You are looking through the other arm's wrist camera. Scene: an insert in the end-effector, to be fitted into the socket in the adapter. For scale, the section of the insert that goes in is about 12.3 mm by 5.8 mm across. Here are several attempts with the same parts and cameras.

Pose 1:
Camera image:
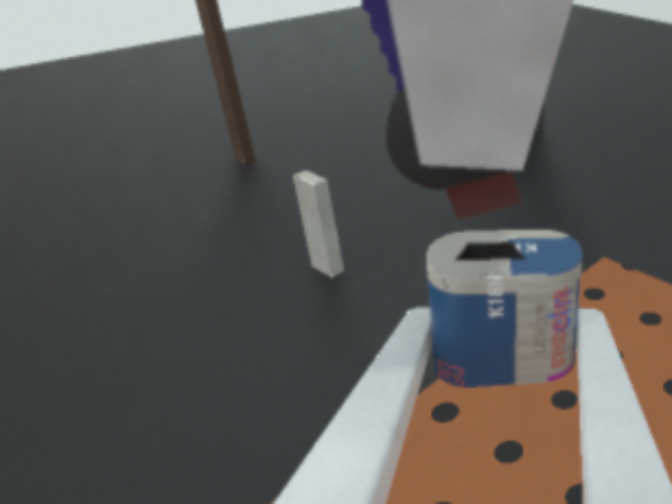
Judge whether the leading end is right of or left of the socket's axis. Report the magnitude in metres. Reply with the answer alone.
0.0000 m
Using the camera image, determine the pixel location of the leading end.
[489, 203]
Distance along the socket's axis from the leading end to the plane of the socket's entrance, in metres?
0.0091 m

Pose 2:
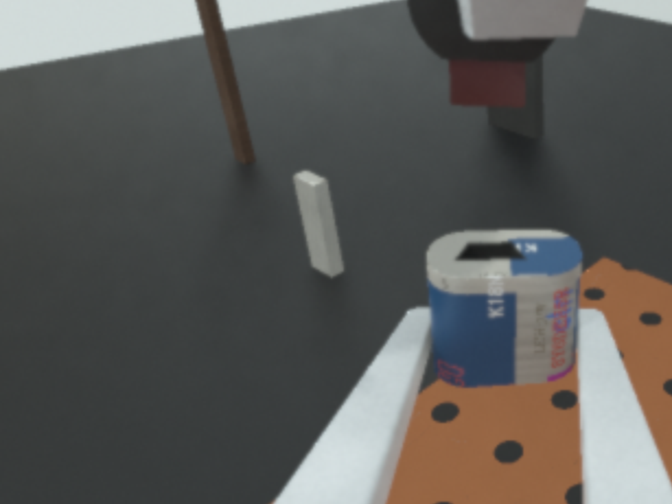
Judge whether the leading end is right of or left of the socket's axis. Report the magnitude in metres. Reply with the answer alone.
Left, 0.0001 m
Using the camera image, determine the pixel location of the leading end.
[487, 100]
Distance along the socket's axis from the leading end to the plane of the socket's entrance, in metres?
0.0300 m

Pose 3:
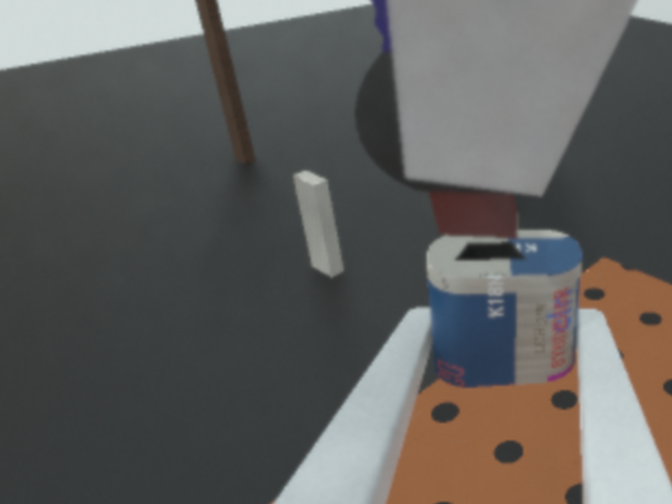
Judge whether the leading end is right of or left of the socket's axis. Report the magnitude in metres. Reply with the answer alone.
Left, 0.0006 m
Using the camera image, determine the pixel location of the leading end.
[486, 227]
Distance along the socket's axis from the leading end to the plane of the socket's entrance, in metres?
0.0191 m

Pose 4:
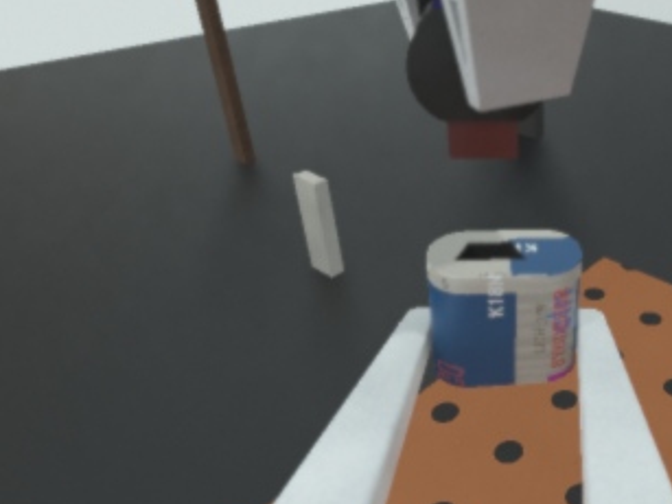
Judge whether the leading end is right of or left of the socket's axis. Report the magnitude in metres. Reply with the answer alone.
Left, 0.0008 m
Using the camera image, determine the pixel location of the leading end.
[484, 152]
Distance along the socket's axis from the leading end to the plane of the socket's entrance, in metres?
0.0179 m

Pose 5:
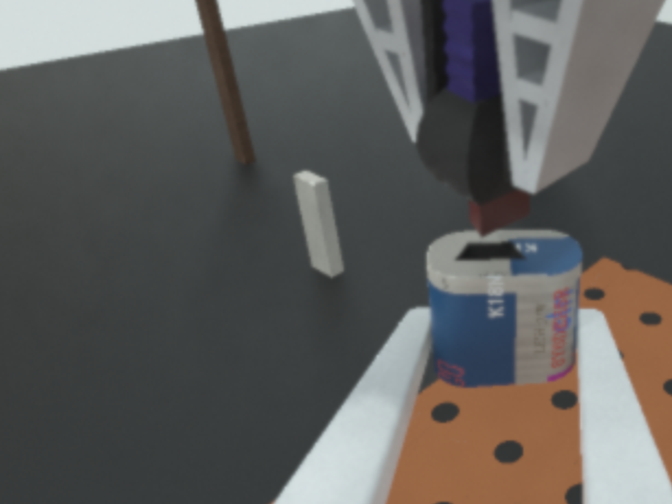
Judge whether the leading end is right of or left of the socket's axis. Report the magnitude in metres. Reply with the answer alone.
Right, 0.0011 m
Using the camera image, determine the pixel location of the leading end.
[495, 220]
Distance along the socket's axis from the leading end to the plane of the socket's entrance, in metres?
0.0055 m

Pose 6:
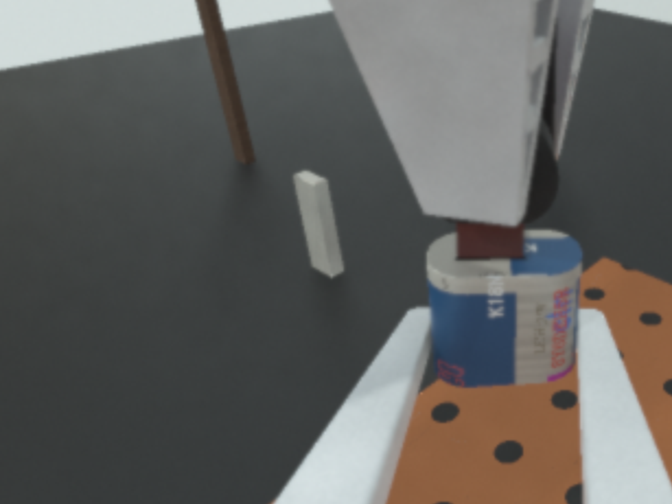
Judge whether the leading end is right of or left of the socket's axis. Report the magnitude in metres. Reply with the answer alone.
0.0000 m
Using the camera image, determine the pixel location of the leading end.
[490, 249]
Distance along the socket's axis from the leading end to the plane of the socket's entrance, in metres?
0.0003 m

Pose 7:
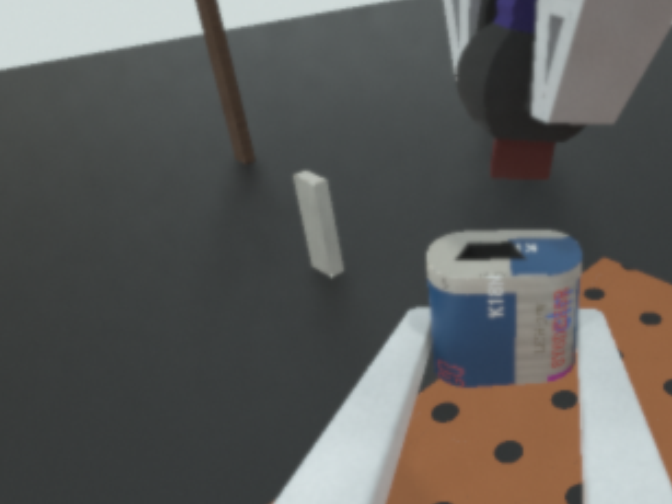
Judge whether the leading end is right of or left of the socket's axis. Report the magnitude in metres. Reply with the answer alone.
Right, 0.0046 m
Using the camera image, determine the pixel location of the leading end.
[514, 174]
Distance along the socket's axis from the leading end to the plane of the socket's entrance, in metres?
0.0128 m

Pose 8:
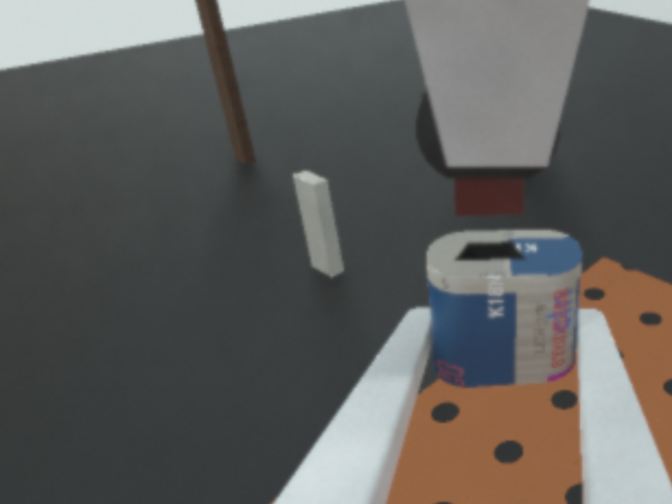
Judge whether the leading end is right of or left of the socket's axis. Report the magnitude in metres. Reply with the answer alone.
0.0000 m
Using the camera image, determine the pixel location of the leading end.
[489, 208]
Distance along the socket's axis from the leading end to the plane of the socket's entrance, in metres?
0.0093 m
